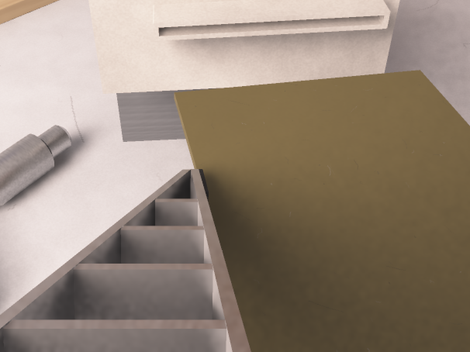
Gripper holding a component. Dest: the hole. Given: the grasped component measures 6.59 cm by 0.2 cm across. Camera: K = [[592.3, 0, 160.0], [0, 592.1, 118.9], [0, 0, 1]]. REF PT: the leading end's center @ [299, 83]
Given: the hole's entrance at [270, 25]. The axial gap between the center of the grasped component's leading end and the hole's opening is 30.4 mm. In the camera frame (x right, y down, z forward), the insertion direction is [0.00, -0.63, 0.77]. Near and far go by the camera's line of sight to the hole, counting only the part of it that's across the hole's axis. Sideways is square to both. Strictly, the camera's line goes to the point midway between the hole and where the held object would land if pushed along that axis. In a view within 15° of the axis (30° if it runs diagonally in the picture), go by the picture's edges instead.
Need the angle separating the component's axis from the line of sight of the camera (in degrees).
41
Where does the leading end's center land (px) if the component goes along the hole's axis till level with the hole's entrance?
[281, 24]
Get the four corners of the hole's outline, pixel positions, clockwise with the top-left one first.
[158, 27], [384, 15], [382, 24], [159, 36]
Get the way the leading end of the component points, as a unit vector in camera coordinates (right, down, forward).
[-0.15, -0.62, 0.77]
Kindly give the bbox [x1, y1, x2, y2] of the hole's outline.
[158, 15, 384, 36]
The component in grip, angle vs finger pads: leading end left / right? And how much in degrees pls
9° left
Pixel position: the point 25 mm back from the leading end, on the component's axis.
[336, 146]
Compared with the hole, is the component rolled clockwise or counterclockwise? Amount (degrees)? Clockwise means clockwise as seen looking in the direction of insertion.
4° clockwise
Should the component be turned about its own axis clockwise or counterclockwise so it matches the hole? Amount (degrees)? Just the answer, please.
4° counterclockwise
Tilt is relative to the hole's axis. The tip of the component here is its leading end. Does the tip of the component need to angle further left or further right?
Further right
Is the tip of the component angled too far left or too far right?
Too far left
